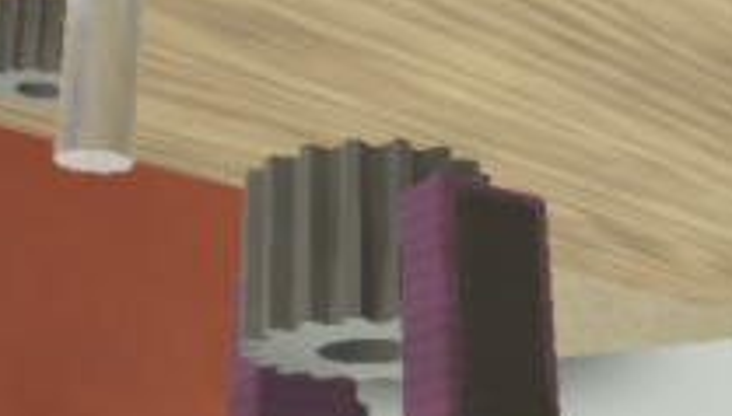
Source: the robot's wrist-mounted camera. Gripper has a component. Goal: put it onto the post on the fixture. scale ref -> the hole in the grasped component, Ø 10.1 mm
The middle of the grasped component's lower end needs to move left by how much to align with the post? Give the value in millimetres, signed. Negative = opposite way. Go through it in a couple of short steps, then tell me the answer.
Leading end at (367, 186), post at (94, 161)
Gap along the axis ≈ 2.3 mm
Pushed straight on, it lands at (368, 164)
Its miss has a component of 273.9 px right
Scale that way ≈ 10.14 px/mm
Offset = 273.9 / 10.14 = 27.0 mm
=> 27.0

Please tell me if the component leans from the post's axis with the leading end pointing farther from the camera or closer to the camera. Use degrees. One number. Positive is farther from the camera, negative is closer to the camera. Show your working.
Leading end at (367, 186)
10 mm back along its center line: (368, 283)
If it were straight, that would be at (366, 285)
The difference has a component of 2.3 px closer to the camera
At about 2.32 px/mm, that's 2.3 / 2.32 = 1.0 mm
Its rear end leans asin(1.0 / 10) = 6° that way, so its leading end points farther from the camera
=> 6

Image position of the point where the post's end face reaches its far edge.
(97, 172)

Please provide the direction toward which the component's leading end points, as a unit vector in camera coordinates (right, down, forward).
[-0.02, -0.93, 0.36]
